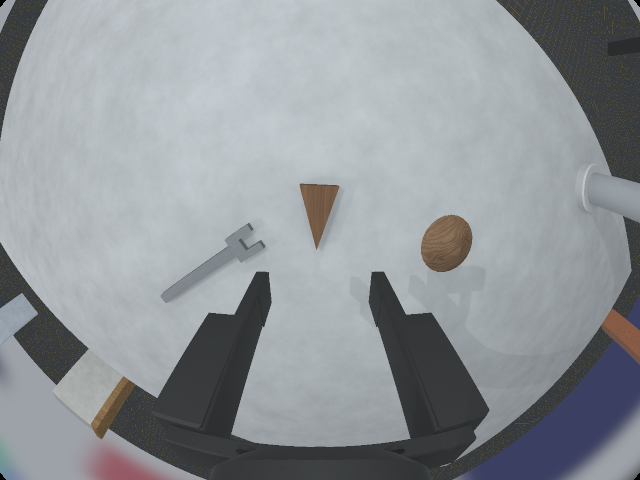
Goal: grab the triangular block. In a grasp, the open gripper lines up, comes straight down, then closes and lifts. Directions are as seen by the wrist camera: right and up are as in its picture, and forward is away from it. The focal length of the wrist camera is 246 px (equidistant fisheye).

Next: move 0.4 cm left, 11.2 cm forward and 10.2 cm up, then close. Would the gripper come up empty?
Yes

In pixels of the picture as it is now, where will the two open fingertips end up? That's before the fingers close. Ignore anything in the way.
(288, 171) and (344, 171)

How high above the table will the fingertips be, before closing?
0.3 cm
